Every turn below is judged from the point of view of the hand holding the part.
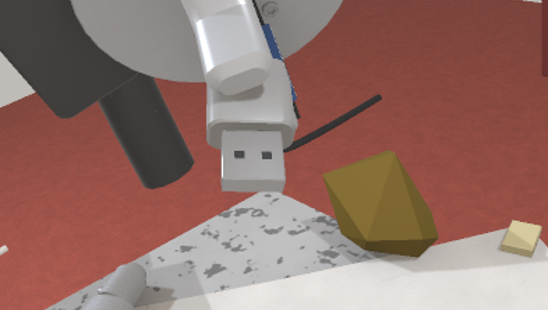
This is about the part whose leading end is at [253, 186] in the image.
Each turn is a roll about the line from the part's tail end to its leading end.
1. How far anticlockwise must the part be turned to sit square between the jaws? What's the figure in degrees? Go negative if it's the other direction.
-22.1

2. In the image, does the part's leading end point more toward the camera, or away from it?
Toward

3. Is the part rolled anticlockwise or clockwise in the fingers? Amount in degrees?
Anticlockwise, 22.1°
